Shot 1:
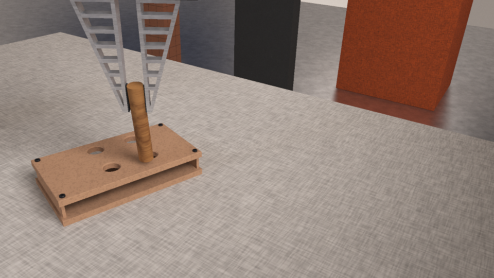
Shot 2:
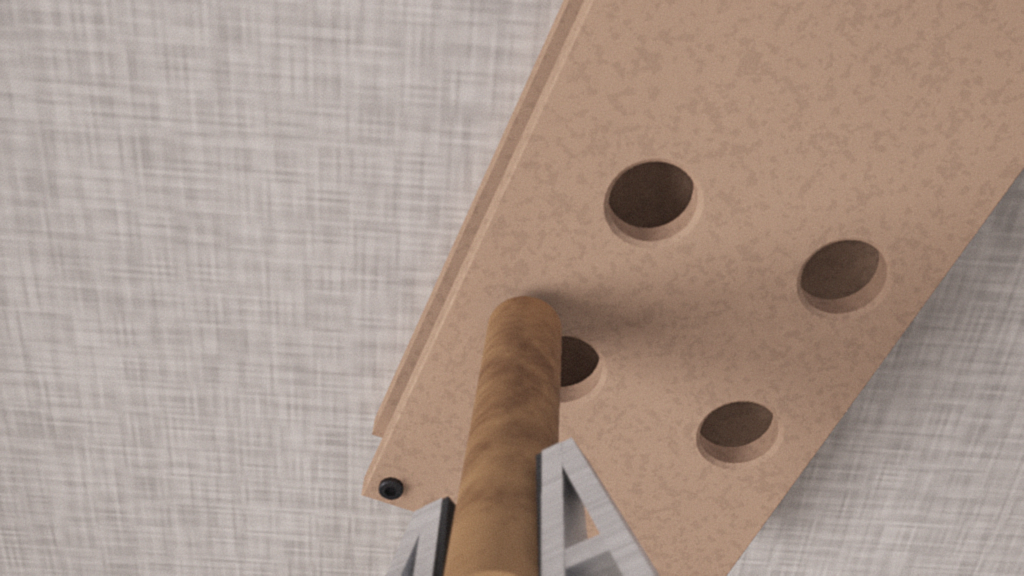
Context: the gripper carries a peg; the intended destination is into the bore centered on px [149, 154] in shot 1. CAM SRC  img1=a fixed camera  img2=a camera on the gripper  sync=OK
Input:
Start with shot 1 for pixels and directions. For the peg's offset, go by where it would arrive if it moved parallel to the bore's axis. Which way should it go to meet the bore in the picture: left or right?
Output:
Right
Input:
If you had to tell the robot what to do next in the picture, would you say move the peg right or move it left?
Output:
I'd say move it right.
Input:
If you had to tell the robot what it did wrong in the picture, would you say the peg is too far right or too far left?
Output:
I'd say it's too far left.
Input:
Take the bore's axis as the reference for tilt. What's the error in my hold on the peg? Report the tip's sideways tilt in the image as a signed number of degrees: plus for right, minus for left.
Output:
3°
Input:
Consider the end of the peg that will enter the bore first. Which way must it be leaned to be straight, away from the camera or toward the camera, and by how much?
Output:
Toward the camera, 7°
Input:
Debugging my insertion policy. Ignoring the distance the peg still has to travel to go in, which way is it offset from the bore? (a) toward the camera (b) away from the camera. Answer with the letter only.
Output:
a
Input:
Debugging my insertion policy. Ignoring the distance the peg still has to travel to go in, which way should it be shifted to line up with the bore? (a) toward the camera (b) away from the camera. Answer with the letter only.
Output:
b
